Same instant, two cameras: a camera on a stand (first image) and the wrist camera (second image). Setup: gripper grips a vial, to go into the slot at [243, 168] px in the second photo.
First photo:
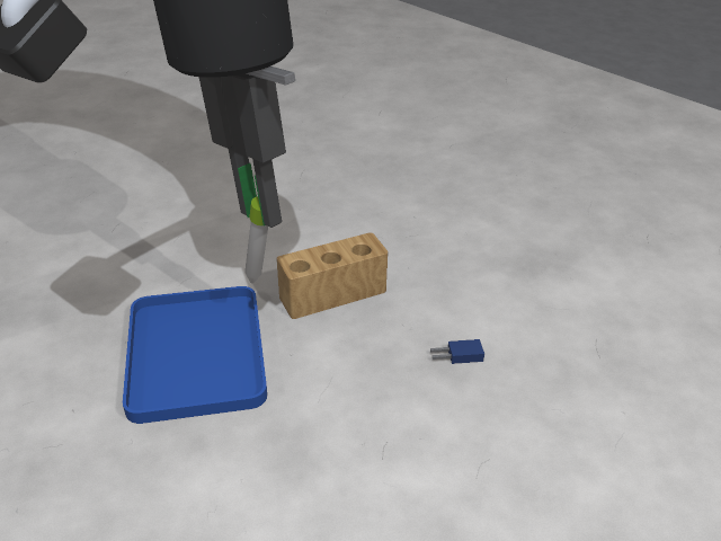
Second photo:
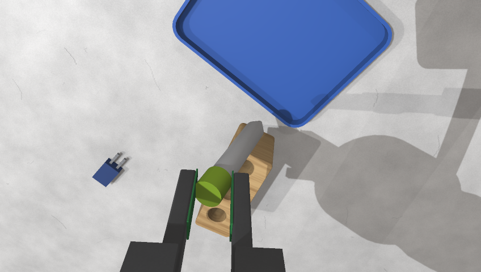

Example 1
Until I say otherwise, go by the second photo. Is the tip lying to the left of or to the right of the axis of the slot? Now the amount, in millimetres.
right, 6 mm

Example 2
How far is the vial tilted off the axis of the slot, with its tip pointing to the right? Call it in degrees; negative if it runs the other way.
13.6

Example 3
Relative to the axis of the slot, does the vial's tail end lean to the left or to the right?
left

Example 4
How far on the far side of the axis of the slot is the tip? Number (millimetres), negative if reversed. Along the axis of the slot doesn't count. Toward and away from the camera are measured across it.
-44
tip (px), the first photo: (252, 281)
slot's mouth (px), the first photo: (299, 265)
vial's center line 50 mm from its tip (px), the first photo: (257, 239)
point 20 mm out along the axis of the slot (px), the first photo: (298, 246)
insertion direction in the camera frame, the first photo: [-0.02, 0.78, 0.62]
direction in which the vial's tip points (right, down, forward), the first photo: [-0.19, 0.66, 0.72]
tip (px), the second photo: (259, 122)
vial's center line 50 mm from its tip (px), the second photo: (234, 157)
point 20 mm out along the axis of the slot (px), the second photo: (240, 183)
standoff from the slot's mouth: 2 mm
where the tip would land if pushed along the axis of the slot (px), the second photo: (260, 121)
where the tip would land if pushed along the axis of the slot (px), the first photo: (252, 283)

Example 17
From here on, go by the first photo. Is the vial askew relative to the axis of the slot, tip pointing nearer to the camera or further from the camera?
further

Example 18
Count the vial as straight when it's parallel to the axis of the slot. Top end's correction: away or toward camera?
away
